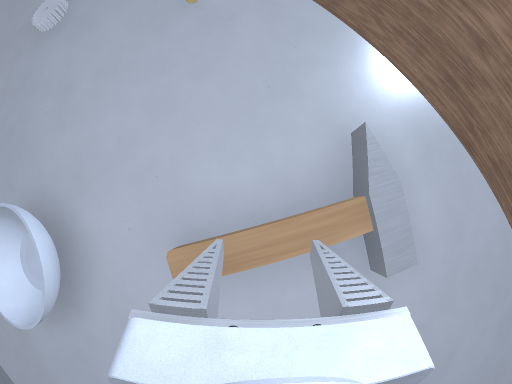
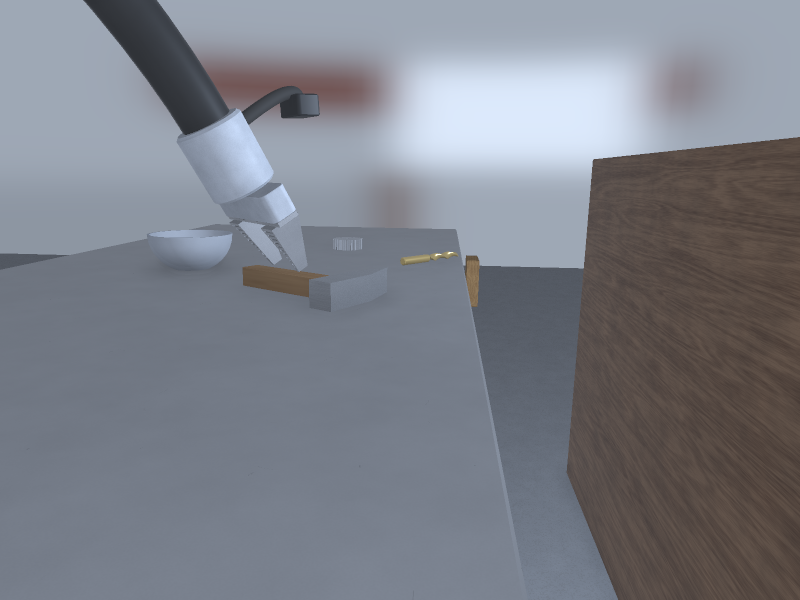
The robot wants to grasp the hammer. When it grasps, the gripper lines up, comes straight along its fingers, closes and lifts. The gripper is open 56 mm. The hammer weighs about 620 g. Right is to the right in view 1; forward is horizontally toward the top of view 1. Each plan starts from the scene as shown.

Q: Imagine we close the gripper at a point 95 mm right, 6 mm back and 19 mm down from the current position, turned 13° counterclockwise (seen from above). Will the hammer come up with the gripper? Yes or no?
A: Yes

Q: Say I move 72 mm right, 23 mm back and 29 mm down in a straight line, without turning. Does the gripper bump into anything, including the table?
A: Yes.

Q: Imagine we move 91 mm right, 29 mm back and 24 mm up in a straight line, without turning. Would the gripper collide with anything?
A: No

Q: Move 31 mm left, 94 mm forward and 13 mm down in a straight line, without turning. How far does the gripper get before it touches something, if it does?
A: All the way
